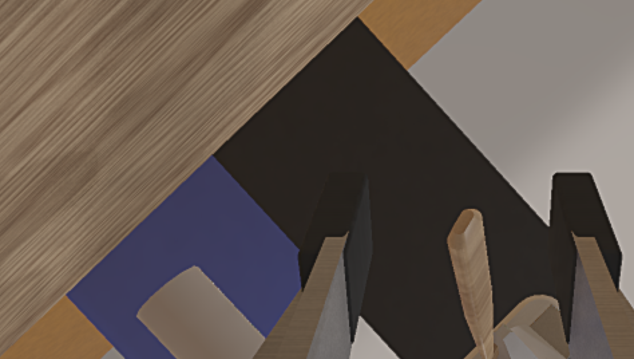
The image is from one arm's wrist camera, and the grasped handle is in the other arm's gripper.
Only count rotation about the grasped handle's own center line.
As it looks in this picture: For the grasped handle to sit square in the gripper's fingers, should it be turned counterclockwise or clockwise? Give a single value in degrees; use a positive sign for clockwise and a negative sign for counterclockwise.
16
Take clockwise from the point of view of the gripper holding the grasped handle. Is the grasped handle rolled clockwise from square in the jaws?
yes
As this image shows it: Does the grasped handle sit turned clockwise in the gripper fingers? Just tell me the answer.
no
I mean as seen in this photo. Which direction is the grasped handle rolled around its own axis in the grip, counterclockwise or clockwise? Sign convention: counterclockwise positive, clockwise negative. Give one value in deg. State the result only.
16
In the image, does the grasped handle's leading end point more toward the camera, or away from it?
toward
